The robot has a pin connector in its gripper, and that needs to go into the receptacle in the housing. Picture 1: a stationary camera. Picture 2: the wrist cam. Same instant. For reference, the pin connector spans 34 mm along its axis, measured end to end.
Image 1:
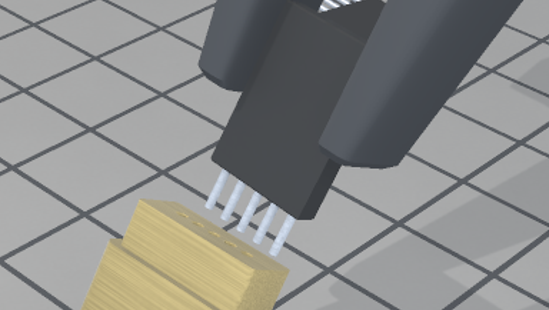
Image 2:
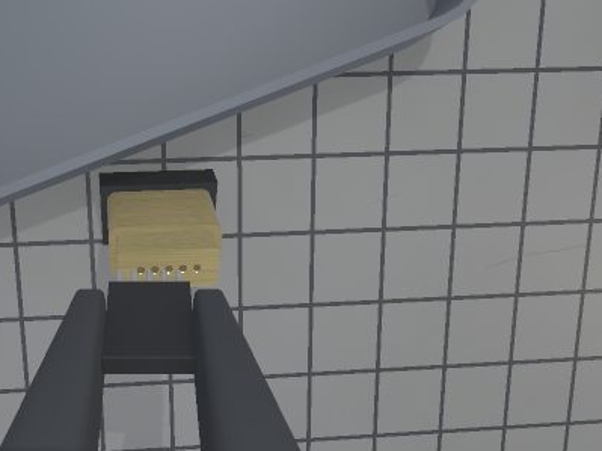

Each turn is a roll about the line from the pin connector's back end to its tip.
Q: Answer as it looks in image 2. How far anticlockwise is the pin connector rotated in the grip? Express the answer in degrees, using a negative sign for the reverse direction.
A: 0
